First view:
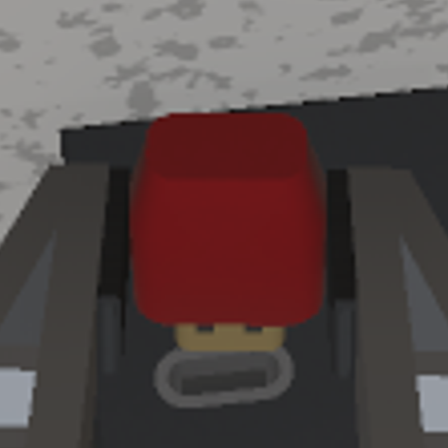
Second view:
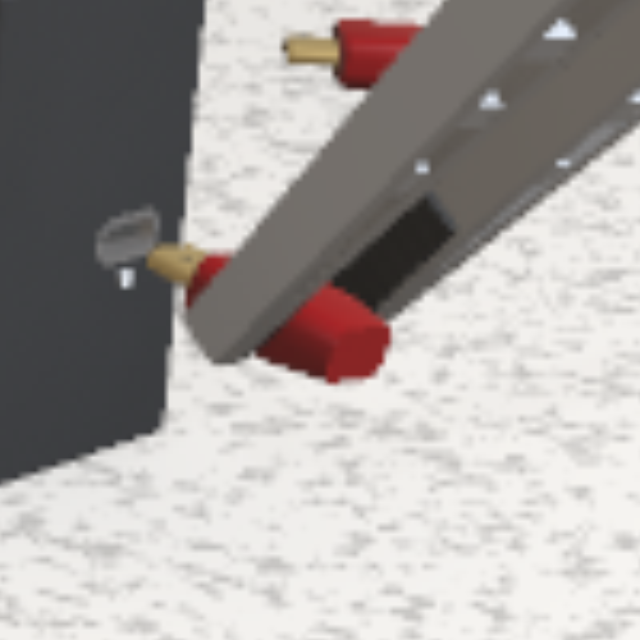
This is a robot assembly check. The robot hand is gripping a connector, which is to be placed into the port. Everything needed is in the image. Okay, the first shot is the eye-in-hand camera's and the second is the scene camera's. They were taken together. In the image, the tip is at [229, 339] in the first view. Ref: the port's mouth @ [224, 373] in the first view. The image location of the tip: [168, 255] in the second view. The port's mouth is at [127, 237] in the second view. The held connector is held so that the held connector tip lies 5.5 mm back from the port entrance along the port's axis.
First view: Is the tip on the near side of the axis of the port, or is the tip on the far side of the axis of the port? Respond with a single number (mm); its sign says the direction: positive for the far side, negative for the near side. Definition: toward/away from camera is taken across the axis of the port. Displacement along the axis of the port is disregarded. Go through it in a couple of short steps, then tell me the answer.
The first view: tip at [229, 339], port at [224, 373]
The second view: tip at [168, 255], port at [127, 237]
Let g be the gap along the axis, d the offset away from the first view's camera, and s the offset to the right in the first view
s ≈ 0.3 mm
In the first view it looks 2.7 mm out along the axis: 0.38 g + 0.93 d = 2.7
In the second view it looks 4.5 mm out along the axis: 0.84 g + 0.09 d - 0.53 s = 4.5
Solving: g = 5.5 mm, d = 0.7 mm
=> 0.7
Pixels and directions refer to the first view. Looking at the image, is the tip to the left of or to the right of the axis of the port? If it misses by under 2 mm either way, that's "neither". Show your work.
Tip at [229, 339], port at [224, 373]
Gap along the axis ≈ 5.5 mm
Pushed straight in, it lands at [228, 366]
Its miss has a component of 4.4 px right
Scale that way ≈ 12.79 px/mm
Offset = 4.4 / 12.79 = 0.3 mm
=> neither
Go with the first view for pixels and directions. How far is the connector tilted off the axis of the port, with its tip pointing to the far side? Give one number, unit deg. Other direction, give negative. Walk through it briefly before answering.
Tip at [229, 339]
20 mm back along its center line: [227, 183]
If it were straight, that would be at [234, 227]
The difference has a component of 45.5 px to the far side
At about 12.78 px/mm, that's 45.5 / 12.78 = 3.6 mm
Its tail end leans asin(3.6 / 20) = 10° that way, so its tip points to the near side
=> -10
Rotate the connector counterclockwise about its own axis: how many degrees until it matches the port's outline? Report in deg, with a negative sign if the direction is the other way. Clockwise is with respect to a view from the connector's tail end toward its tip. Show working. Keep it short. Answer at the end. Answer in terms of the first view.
Across its tip, its midline runs from [176, 338] to [283, 339]
Matched to the port, that would run from [176, 345] to [282, 332]
So it's rolled about 8° clockwise
=> 8
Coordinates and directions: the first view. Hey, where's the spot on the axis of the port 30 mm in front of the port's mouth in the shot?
[230, 207]
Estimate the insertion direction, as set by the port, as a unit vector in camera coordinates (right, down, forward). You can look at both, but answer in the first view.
[0.00, 0.46, 0.89]
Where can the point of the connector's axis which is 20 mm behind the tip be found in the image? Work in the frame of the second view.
[324, 336]
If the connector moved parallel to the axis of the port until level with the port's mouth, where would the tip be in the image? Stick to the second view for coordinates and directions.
[124, 243]
